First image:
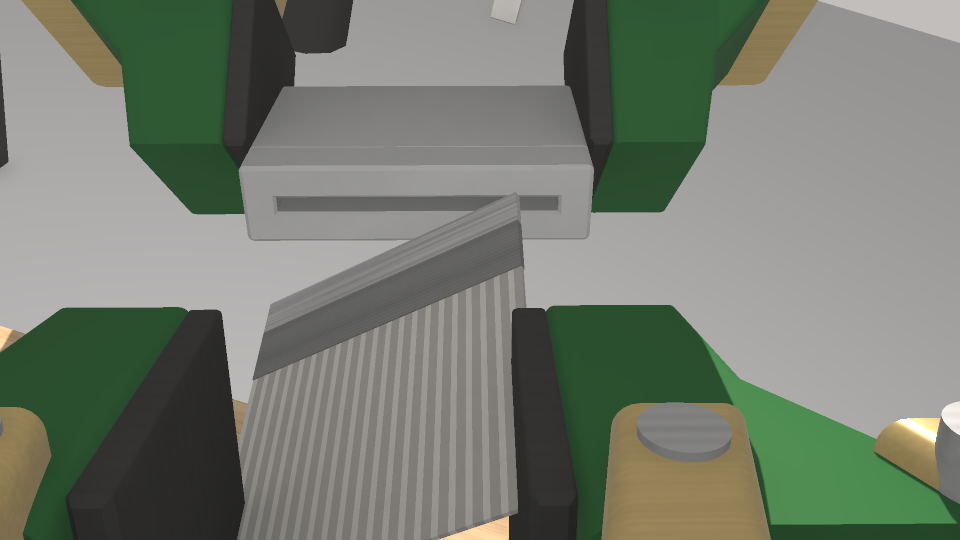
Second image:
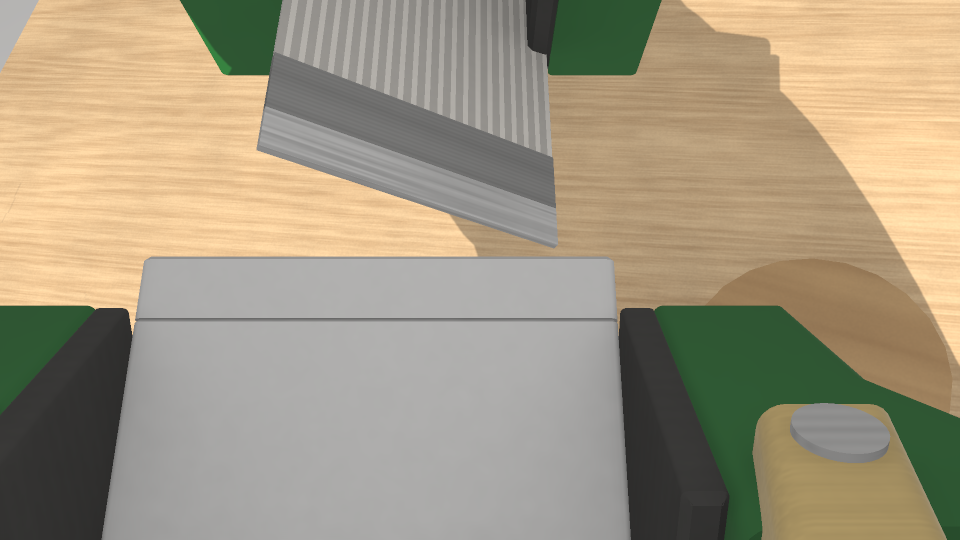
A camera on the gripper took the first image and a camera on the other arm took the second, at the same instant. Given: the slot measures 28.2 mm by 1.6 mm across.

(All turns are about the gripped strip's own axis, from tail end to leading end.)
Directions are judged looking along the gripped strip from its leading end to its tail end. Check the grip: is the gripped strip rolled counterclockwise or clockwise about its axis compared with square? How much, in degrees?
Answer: Clockwise, 29 degrees
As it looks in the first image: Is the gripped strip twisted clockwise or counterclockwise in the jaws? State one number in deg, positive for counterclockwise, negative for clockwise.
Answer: 29
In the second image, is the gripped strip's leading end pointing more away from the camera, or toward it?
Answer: Toward
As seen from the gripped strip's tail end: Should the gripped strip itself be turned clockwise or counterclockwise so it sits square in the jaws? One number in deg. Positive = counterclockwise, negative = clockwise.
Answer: -29
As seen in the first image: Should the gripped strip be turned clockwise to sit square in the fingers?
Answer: Yes
